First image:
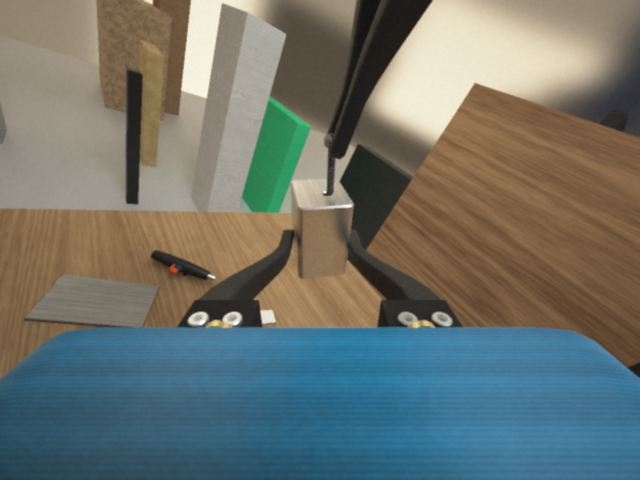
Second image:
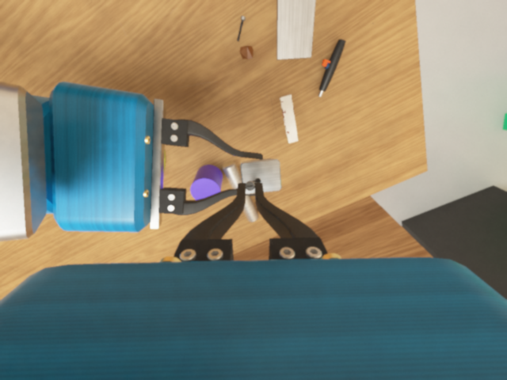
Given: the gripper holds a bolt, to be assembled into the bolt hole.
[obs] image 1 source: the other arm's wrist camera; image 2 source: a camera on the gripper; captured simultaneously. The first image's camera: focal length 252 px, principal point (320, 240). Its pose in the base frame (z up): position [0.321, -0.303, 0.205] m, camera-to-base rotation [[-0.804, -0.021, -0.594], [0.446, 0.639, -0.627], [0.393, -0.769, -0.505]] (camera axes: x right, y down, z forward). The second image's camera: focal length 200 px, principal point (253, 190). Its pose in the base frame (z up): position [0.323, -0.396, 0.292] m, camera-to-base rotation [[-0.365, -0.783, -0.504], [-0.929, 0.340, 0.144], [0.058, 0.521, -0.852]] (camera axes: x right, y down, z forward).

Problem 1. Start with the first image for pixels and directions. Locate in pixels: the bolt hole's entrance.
(327, 193)
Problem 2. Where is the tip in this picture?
(330, 193)
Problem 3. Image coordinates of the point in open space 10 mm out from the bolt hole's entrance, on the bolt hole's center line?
(328, 170)
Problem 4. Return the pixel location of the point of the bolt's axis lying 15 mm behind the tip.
(331, 158)
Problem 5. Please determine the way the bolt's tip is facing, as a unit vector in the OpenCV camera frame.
[-0.01, 0.71, 0.71]
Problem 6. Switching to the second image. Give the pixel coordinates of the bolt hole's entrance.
(258, 180)
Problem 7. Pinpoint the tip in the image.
(253, 182)
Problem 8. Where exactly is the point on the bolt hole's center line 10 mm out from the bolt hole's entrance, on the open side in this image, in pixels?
(259, 182)
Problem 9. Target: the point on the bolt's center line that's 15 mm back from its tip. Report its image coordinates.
(251, 184)
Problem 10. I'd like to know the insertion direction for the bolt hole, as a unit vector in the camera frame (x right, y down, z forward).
[-0.06, -0.17, 0.98]
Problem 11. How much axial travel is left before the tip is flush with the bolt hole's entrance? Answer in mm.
1.8 mm
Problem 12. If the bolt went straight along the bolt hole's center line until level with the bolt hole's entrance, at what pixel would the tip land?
(253, 182)
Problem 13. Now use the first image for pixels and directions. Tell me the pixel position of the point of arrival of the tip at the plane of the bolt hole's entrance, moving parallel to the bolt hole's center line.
(329, 197)
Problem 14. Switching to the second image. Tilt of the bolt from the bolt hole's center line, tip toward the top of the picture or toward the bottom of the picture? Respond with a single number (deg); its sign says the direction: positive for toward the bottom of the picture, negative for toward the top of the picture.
2.3
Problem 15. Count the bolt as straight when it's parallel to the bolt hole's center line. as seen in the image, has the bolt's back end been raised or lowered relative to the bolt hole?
it's been raised.
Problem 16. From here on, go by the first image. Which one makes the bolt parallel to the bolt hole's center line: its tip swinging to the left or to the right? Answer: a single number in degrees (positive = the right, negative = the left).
-0.9
